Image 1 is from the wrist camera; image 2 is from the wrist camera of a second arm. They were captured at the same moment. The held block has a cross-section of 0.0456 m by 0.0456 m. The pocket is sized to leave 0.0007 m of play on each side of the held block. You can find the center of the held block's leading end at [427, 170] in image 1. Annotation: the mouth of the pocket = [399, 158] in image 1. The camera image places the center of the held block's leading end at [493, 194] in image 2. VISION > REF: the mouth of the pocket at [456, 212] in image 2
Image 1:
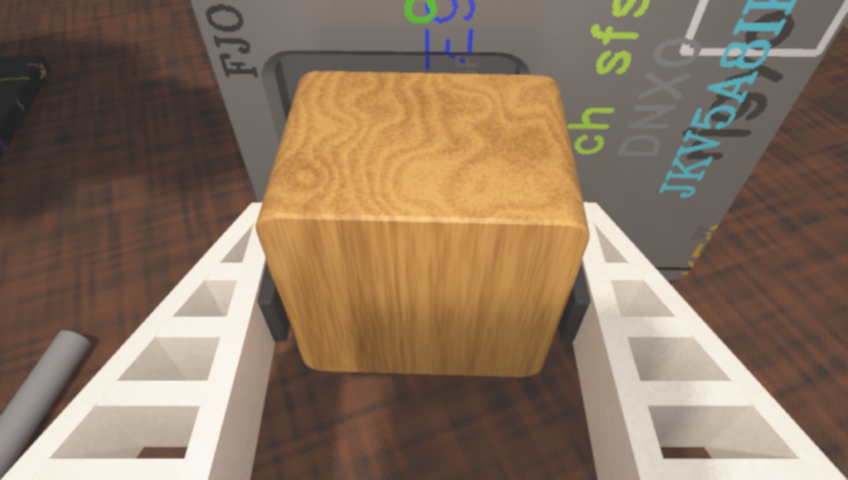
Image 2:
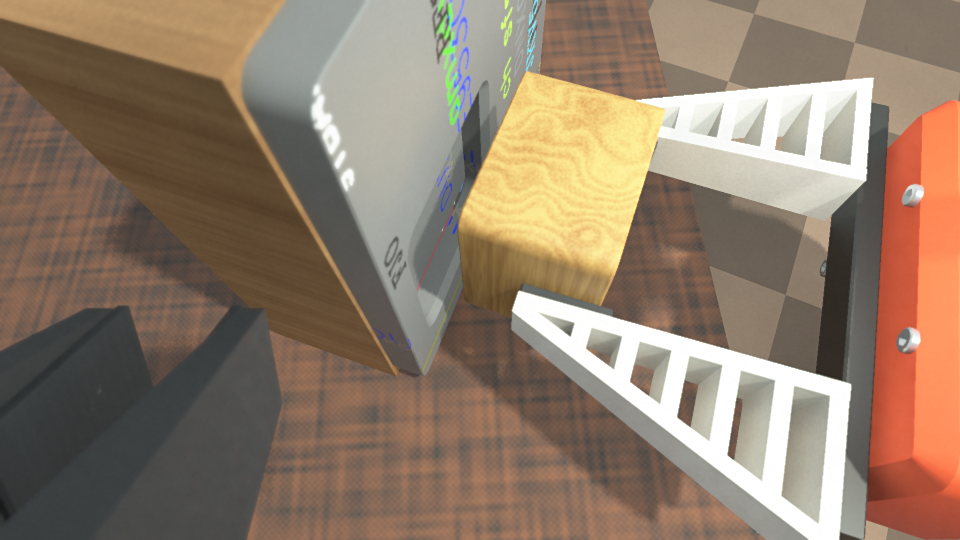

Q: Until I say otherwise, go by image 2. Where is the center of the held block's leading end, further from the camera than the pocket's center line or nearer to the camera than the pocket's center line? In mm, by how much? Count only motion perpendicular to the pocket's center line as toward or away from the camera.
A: 0.3 mm nearer

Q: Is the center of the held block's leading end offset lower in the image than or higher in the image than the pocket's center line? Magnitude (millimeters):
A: 7.2 mm higher

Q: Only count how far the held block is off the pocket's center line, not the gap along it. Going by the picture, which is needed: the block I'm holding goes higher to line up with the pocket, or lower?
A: lower
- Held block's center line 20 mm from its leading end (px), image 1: [424, 248]
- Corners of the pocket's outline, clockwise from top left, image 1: [267, 59], [524, 62], [497, 230], [308, 228]
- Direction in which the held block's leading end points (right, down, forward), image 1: [0.03, -0.77, 0.64]
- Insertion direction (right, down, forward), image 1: [0.02, -0.77, 0.64]
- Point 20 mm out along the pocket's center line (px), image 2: [531, 235]
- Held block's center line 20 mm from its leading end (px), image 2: [569, 217]
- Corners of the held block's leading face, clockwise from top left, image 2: [526, 66], [518, 175], [465, 303], [456, 221]
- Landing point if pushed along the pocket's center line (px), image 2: [464, 185]
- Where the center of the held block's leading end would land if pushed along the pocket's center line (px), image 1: [428, 144]
